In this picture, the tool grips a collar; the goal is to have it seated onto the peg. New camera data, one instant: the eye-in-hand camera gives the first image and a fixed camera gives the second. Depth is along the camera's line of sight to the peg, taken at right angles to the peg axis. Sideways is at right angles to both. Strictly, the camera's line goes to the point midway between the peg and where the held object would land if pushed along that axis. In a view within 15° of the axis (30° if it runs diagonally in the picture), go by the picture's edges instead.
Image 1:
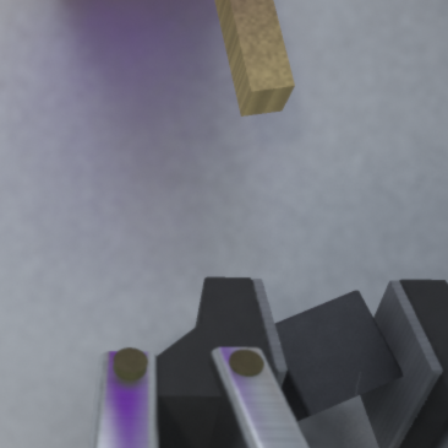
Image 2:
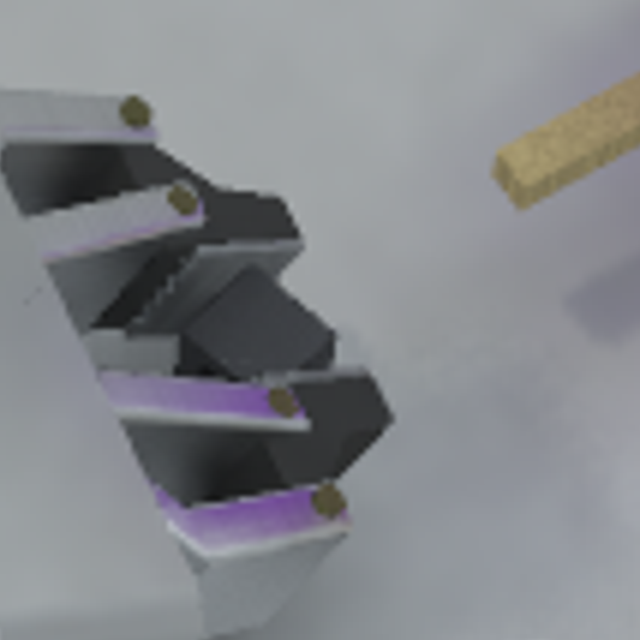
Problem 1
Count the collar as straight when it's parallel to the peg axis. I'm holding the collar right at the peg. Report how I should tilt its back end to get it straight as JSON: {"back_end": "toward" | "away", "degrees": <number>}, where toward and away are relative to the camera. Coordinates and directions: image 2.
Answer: {"back_end": "away", "degrees": 5.1}
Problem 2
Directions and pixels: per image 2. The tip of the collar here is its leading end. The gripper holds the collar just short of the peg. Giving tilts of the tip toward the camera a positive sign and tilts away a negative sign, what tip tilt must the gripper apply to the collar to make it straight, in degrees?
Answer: +5.1°
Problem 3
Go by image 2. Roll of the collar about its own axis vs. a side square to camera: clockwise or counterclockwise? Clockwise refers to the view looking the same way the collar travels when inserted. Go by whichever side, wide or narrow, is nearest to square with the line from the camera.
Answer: counterclockwise
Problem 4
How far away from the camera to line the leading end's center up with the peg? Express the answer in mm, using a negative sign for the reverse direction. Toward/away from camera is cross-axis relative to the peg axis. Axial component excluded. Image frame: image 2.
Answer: -8.0
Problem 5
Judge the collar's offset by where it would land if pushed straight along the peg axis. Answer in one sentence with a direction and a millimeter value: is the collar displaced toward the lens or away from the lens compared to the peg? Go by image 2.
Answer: It is displaced 8.0 mm away from the lens.
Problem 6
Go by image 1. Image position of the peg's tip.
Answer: [267, 101]
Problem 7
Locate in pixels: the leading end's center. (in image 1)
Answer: [295, 322]
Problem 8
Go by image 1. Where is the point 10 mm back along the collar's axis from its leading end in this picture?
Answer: [324, 378]
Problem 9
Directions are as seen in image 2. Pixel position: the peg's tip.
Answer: [508, 181]
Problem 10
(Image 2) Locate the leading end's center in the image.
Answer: [291, 324]
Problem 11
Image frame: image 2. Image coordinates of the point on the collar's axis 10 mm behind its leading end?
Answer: [241, 371]
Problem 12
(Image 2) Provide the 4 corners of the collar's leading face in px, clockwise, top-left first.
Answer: [251, 260], [339, 333], [330, 387], [244, 314]
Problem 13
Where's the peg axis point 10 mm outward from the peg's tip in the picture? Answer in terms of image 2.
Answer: [448, 214]
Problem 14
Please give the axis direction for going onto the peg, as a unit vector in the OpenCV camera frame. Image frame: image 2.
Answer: [0.84, -0.43, 0.33]
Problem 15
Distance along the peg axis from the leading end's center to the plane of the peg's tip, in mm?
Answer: 34.8 mm
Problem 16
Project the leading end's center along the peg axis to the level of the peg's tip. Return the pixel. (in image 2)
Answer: [499, 208]
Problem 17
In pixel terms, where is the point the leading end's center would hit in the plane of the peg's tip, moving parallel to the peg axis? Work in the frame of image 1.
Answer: [251, 130]
